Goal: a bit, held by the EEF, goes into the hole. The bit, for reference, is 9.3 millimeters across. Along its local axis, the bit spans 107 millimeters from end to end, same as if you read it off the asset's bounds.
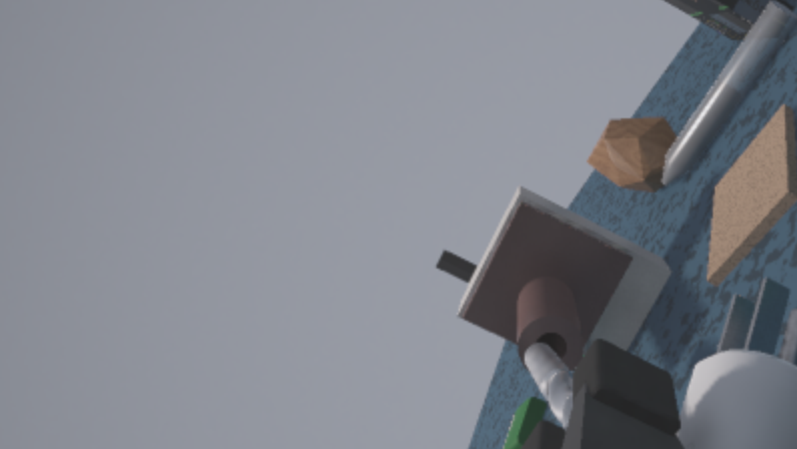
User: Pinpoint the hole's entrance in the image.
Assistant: (550, 347)

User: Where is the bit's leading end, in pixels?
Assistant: (539, 357)

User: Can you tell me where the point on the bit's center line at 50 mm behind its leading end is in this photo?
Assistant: (561, 389)

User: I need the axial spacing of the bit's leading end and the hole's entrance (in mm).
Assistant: 7.3 mm

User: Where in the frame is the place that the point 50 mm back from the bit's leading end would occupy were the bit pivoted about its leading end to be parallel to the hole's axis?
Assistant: (544, 429)

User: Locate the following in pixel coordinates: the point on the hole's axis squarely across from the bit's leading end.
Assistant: (551, 355)

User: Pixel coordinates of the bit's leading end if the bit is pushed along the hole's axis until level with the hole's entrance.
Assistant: (538, 349)

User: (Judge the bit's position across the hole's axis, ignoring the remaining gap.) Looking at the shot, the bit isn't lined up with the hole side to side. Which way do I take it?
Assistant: Right

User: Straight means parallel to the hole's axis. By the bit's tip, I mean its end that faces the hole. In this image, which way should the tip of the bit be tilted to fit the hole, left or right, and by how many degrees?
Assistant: Right, 6 degrees

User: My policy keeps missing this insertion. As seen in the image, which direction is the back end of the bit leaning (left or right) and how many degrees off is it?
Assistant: Right, 6 degrees

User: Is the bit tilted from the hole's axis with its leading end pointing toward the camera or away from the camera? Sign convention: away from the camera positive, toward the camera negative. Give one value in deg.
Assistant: +12

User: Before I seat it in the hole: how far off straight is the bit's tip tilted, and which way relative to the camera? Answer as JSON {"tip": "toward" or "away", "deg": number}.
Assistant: {"tip": "away", "deg": 12}
